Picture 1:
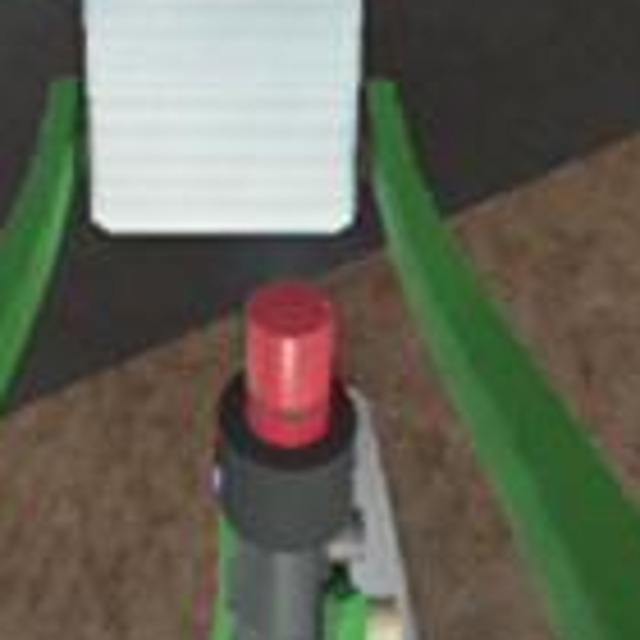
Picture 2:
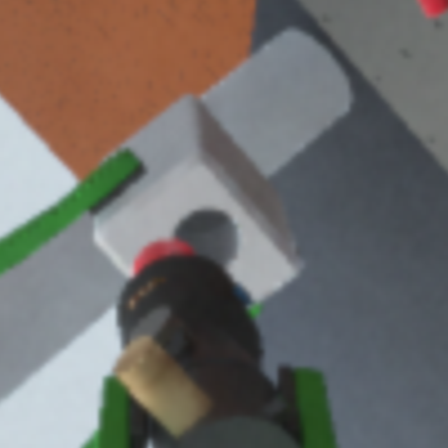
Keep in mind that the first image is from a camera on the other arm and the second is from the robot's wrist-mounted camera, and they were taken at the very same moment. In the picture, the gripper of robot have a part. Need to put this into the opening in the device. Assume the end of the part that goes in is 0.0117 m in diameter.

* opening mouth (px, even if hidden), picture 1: (230, 169)
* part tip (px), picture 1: (289, 308)
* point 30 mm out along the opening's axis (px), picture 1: (230, 354)
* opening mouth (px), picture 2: (207, 241)
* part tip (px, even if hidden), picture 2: (165, 269)
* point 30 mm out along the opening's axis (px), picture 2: (220, 315)
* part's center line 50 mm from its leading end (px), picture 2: (210, 405)
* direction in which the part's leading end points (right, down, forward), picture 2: [-0.13, -0.27, 0.95]
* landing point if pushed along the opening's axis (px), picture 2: (161, 226)
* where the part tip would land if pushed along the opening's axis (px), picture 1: (291, 188)
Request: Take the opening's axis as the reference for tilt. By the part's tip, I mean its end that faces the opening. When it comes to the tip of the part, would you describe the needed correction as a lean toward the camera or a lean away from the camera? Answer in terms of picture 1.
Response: Away
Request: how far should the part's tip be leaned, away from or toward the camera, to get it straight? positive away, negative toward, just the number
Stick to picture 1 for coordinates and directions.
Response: +6°
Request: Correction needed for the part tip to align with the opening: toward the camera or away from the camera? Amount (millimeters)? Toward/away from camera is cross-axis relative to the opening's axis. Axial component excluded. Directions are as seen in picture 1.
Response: away, 4.3 mm
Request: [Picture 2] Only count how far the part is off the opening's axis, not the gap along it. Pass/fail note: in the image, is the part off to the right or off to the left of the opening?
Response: Off to the left
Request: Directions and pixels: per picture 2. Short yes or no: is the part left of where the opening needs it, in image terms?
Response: Yes
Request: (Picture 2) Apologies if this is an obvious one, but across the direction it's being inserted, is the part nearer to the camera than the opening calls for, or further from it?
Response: nearer
